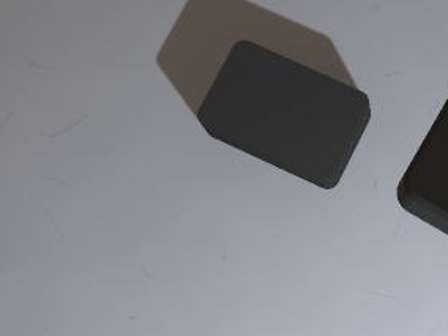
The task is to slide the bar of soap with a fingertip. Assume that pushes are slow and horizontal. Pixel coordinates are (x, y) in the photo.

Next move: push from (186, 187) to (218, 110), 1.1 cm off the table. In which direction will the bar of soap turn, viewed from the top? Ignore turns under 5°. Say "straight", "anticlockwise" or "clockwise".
clockwise
